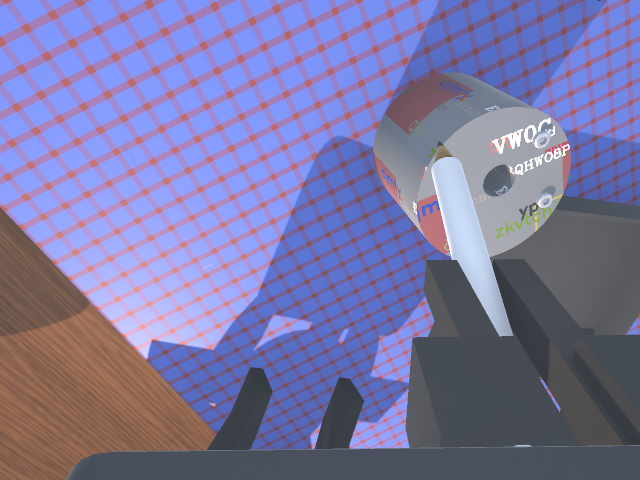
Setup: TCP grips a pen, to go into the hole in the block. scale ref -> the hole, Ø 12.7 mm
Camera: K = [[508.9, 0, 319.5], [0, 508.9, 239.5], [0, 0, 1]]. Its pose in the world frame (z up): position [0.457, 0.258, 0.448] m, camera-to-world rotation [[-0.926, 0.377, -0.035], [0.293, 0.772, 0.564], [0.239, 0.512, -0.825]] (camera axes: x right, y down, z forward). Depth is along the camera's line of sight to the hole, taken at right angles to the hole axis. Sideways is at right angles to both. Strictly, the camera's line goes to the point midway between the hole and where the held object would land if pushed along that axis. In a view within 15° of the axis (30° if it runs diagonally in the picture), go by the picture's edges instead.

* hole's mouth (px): [499, 180]
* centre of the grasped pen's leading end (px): [439, 142]
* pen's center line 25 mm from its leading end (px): [453, 194]
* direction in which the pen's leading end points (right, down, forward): [-0.01, -0.74, 0.67]
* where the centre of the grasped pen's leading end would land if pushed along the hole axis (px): [436, 139]
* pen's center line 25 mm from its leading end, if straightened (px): [477, 173]
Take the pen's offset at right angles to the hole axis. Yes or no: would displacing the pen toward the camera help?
No
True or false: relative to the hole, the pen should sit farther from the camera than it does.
True
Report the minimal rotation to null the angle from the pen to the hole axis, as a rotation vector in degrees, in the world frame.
[12, -17, 0]
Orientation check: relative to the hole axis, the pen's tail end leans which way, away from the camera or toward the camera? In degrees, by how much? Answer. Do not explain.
0 deg
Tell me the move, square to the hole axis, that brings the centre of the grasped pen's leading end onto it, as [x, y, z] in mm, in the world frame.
[-20.3, 25.4, 0.0]
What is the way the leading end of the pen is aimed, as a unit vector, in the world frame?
[-0.30, -0.20, -0.93]
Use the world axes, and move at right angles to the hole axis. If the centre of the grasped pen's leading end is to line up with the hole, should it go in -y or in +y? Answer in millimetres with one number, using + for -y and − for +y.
-25
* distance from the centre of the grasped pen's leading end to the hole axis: 33 mm
